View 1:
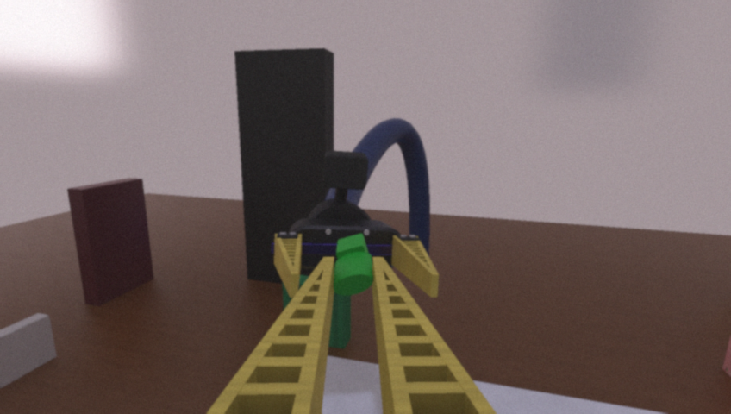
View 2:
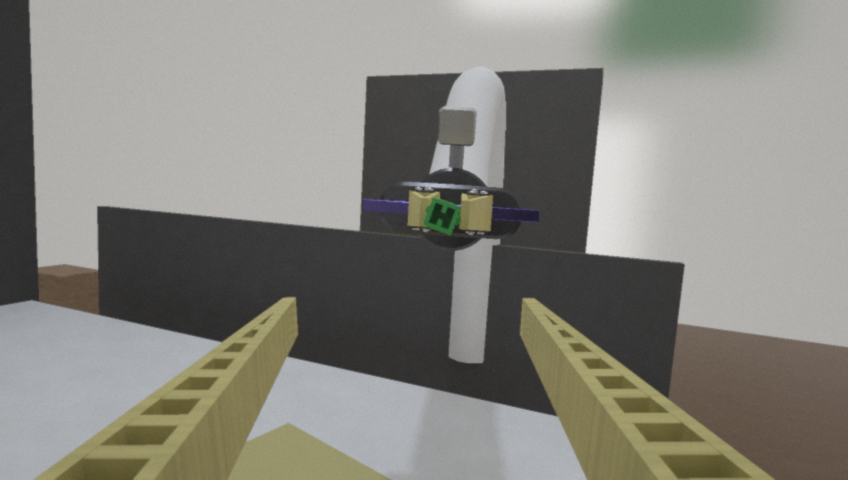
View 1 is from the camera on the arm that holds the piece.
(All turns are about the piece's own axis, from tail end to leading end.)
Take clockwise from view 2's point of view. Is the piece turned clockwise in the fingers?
Yes
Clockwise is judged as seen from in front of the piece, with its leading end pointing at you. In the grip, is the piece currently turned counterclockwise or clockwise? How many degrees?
16° clockwise
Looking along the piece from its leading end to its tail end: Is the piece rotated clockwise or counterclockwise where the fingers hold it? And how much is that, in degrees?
16° clockwise
